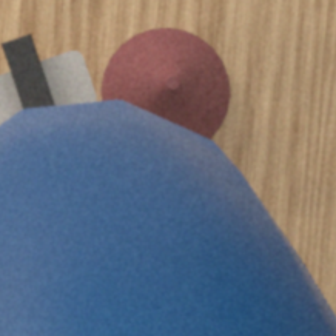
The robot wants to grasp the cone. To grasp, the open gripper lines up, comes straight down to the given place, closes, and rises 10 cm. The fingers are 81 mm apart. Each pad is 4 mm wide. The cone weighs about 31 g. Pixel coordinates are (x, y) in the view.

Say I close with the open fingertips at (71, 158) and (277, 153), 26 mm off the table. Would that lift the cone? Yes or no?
No
